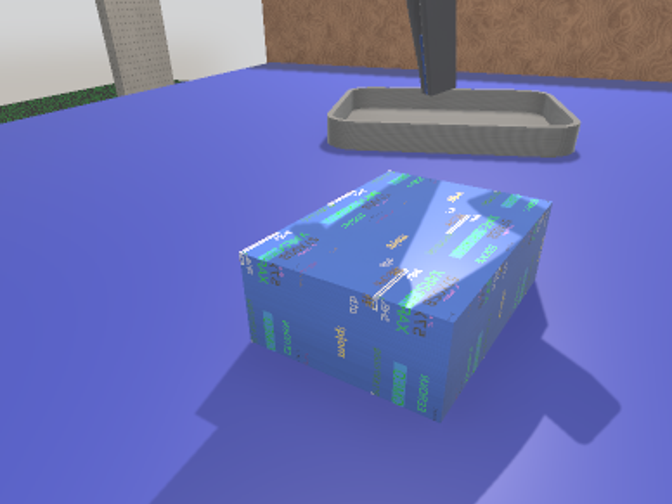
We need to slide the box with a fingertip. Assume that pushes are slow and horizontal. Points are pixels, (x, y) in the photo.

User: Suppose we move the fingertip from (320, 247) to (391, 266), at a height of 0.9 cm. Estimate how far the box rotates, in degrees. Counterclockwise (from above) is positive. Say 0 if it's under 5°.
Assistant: -16

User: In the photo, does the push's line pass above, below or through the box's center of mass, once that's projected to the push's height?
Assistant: Above it
